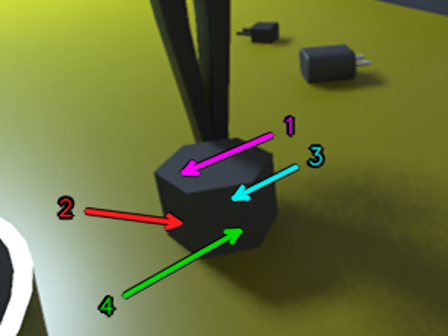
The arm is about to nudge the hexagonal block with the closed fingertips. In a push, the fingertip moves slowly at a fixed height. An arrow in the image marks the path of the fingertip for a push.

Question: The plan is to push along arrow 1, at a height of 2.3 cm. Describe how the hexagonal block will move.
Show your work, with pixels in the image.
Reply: The push goes from (271, 135) to (184, 172).
In the image, it goes mostly left.
The center of mass is at (219, 194). Projected to the push's height, it's at (218, 184).
The push's line passes above the center of mass.
Pushing left, above the center of mass, turns it counterclockwise.
Answer: It slides, and turns counterclockwise by about 45° (seen from above).
